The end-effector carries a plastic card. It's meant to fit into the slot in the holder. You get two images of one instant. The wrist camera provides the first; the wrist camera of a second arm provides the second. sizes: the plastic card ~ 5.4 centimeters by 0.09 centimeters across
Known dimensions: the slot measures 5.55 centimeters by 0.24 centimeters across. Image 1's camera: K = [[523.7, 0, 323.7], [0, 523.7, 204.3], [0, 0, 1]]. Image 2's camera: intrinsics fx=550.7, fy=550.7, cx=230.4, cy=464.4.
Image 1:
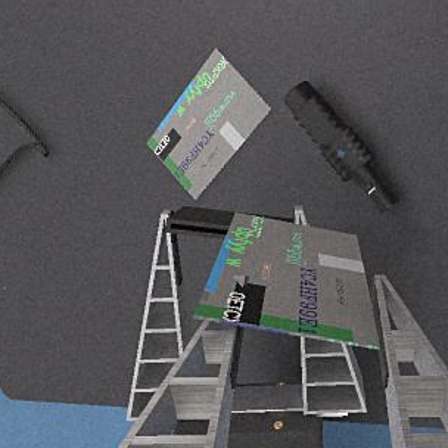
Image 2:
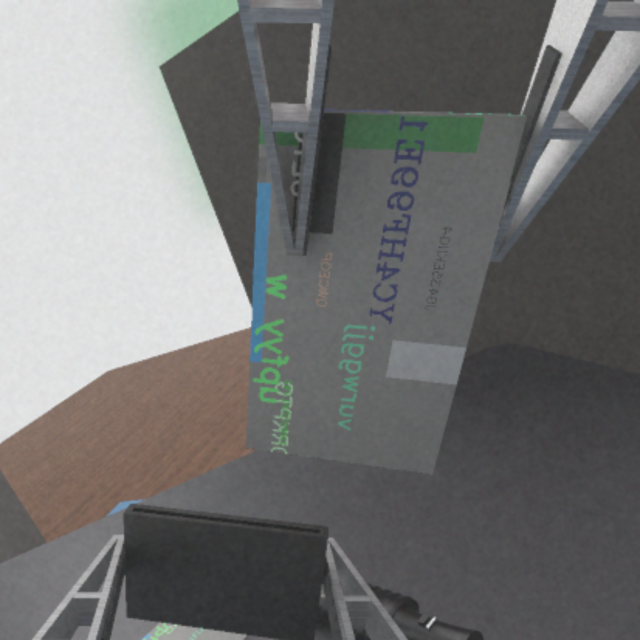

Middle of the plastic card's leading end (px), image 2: (336,460)

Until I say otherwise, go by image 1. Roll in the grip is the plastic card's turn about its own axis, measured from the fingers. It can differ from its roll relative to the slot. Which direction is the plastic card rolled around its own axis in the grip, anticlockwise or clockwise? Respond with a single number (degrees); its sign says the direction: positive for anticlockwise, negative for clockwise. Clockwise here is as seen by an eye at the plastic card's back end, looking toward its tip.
-11
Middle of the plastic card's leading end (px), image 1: (296,224)
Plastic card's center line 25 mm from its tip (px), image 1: (294,247)

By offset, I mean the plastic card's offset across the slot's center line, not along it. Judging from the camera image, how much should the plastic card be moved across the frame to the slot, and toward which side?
31.5 mm toward the left

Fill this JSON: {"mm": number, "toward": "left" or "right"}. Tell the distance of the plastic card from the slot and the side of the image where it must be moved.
{"mm": 31.5, "toward": "left"}

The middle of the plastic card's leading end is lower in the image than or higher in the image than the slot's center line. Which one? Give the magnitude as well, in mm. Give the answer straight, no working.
7.1 mm higher
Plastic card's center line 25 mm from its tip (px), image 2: (348,381)
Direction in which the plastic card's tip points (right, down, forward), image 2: [-0.02, 0.84, 0.54]
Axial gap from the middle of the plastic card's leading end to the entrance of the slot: 17.8 mm
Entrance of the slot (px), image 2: (225,519)

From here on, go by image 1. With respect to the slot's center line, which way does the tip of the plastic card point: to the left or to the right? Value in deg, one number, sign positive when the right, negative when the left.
1

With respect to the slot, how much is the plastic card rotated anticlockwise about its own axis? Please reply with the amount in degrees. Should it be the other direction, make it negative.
-4

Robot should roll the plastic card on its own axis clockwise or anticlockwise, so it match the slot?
anticlockwise
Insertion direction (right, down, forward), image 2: [-0.05, 0.92, 0.39]

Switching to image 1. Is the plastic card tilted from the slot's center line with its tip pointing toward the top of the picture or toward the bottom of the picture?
Up
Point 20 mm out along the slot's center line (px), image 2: (228,456)
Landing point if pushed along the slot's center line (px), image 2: (329,514)
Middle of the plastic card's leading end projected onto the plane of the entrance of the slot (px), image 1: (296,217)
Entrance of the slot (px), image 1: (229,232)
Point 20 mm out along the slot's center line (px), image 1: (223,242)

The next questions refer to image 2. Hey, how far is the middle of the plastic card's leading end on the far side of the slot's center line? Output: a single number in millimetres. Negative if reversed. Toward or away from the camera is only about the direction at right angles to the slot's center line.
10.1

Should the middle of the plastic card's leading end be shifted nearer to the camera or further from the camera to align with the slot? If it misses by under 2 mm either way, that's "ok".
Nearer
